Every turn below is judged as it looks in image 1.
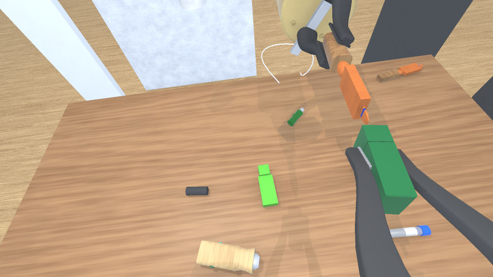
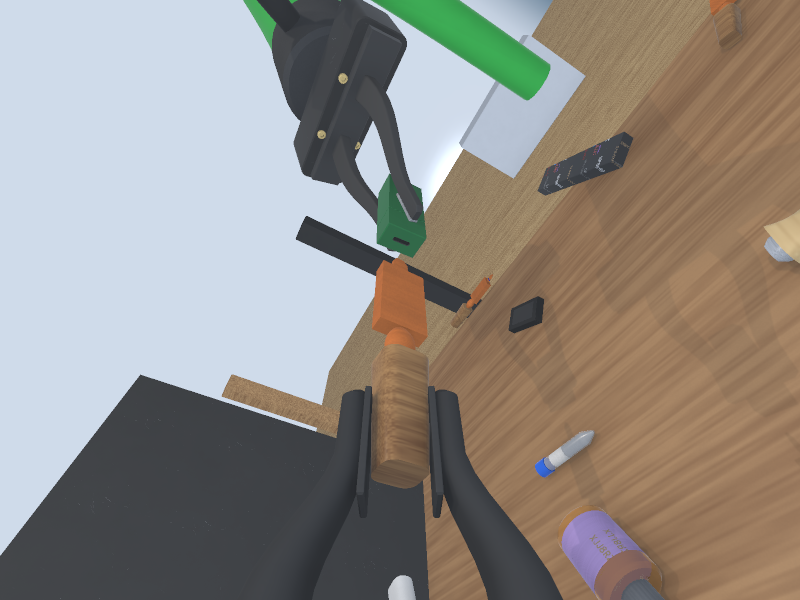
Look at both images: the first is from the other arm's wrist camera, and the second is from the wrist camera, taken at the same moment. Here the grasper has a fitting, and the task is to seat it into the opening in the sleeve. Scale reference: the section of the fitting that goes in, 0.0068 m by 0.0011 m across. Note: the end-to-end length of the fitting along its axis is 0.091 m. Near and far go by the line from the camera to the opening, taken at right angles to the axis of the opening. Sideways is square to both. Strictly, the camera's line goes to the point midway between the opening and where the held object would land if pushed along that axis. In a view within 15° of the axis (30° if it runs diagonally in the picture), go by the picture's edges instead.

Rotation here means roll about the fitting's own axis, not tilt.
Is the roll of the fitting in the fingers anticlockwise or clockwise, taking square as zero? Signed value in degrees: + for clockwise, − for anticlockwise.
-29
